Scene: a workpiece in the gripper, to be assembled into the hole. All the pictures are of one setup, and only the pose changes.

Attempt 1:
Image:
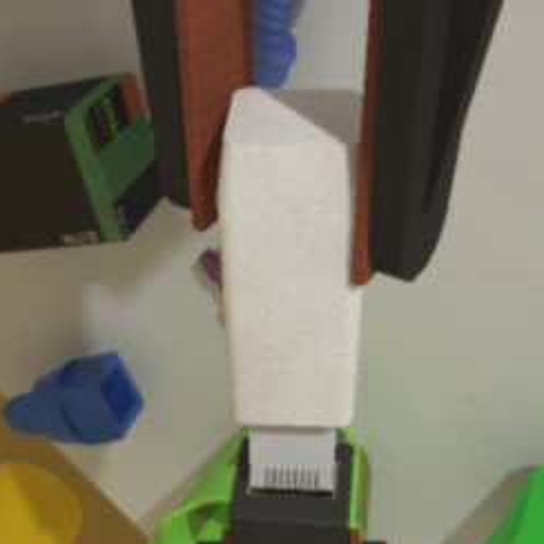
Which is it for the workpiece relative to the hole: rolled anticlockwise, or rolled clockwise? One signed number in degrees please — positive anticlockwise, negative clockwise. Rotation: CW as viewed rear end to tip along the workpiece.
1.9
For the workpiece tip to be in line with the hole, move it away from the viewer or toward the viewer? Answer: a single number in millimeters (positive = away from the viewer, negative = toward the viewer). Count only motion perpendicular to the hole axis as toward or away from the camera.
0.0
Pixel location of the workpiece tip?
[293, 473]
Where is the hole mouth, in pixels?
[293, 477]

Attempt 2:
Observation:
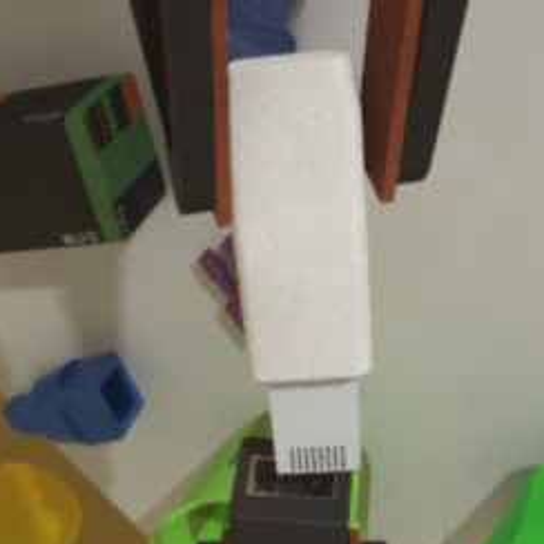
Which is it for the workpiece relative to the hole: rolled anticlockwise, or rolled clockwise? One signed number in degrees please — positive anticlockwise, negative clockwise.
2.2
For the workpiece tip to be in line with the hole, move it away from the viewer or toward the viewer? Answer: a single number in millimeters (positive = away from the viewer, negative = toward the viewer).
0.0
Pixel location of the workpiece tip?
[319, 462]
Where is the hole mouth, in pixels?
[293, 477]

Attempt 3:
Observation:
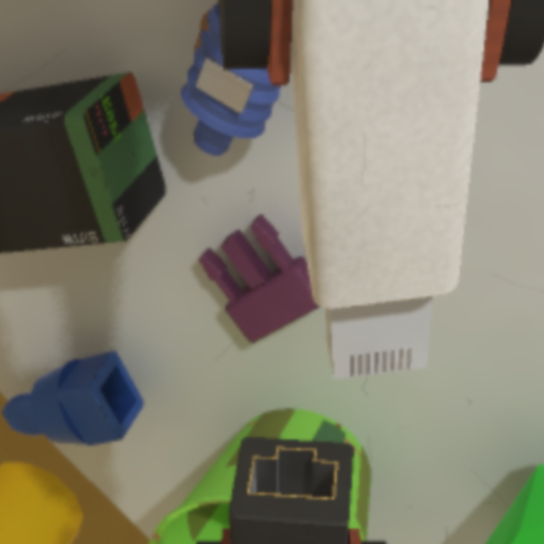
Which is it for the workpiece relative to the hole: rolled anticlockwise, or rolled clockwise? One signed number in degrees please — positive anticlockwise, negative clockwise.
10.9
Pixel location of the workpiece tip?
[376, 355]
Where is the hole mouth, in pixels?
[293, 477]

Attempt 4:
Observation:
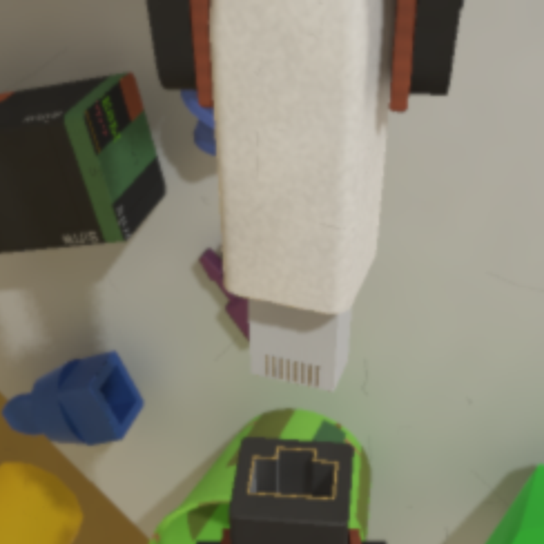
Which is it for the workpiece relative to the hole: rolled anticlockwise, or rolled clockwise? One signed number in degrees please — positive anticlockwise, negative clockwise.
-13.3
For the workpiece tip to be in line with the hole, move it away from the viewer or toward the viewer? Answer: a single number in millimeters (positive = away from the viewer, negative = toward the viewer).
-5.2
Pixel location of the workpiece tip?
[299, 368]
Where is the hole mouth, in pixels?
[293, 477]

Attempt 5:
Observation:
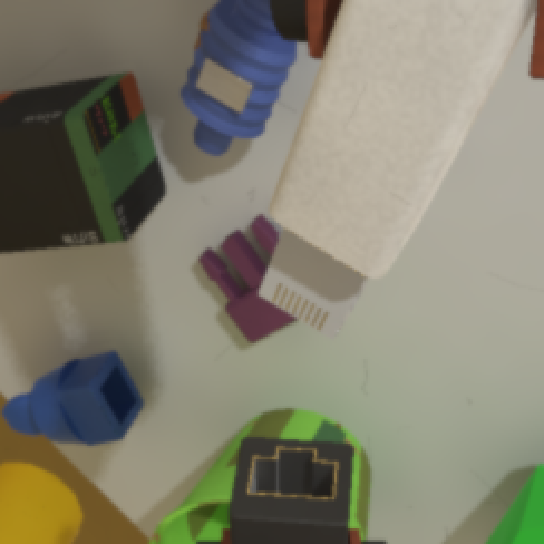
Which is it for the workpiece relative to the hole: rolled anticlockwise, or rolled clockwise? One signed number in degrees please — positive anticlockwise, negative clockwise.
-19.4
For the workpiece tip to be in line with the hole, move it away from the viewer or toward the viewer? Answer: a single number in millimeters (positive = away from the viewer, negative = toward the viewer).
-11.2
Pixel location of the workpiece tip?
[305, 304]
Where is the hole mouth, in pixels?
[293, 477]

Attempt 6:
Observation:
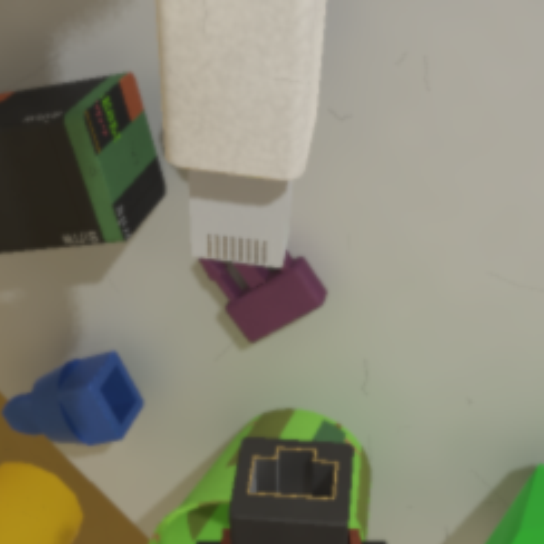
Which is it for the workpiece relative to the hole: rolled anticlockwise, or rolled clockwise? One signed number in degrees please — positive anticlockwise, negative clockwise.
-2.5
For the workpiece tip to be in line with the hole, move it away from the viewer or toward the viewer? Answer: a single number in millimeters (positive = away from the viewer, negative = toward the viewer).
-12.9
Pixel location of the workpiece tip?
[241, 246]
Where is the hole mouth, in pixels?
[293, 477]

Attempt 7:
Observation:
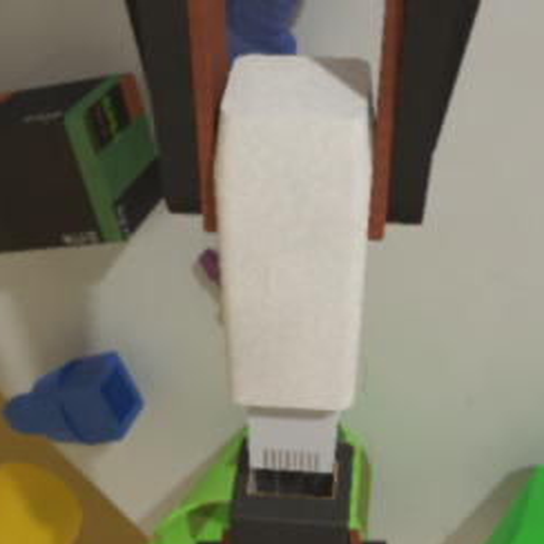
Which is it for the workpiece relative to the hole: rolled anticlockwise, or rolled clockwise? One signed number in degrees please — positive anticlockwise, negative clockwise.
0.0
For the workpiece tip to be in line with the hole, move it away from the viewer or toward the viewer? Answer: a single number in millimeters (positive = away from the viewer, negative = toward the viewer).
0.0
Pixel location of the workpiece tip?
[293, 454]
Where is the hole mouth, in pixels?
[293, 477]

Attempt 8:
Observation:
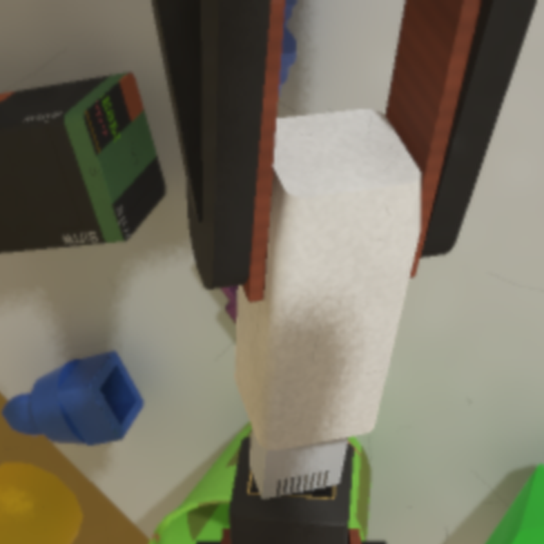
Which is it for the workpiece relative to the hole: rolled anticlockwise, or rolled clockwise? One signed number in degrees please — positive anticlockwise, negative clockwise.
22.7
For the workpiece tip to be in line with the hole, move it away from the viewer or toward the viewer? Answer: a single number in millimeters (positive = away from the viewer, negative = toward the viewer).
0.1
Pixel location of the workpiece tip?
[293, 475]
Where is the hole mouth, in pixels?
[293, 477]
